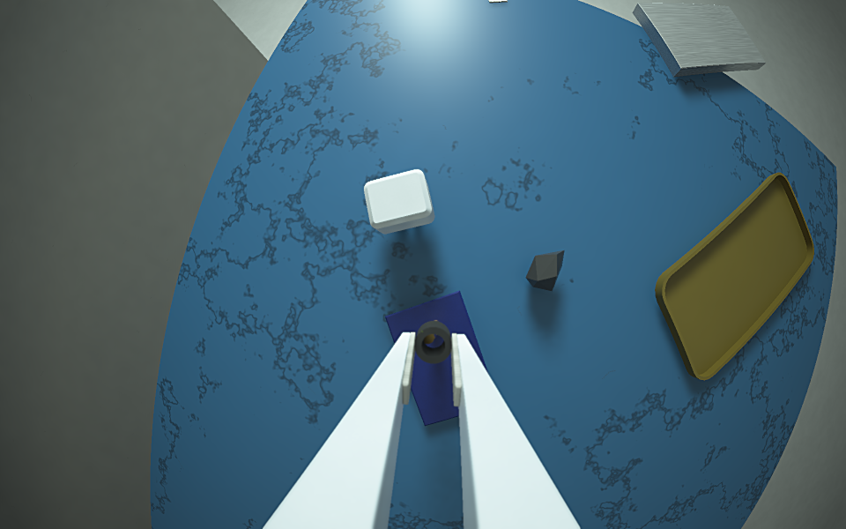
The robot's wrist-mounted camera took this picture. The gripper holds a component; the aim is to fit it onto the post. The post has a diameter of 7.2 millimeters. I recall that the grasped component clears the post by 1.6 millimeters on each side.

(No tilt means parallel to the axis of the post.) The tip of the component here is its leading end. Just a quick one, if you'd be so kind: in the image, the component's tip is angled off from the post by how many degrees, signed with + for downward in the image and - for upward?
-3°
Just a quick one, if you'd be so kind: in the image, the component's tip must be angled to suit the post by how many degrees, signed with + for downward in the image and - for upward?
+3°
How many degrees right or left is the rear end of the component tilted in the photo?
5° right.
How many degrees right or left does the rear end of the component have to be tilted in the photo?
5° left.
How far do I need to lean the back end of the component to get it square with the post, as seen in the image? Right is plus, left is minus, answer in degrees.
-5°
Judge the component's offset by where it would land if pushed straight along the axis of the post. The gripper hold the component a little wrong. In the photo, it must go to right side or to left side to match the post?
Left side
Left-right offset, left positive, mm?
-3 mm
